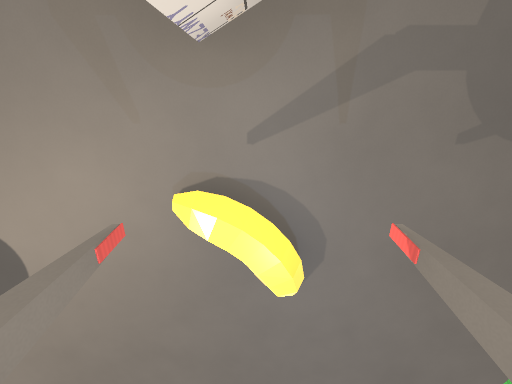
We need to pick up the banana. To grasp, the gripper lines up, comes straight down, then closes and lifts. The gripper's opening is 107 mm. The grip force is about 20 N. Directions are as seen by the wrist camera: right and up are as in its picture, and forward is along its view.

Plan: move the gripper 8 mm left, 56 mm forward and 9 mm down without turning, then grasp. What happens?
It's held firmly, and lifts cleanly.

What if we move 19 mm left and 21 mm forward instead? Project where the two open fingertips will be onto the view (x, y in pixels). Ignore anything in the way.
[106, 222] and [327, 223]

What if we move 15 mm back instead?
[102, 235] and [412, 235]

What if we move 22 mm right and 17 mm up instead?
[178, 187] and [445, 188]

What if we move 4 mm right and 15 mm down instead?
[133, 266] and [399, 267]
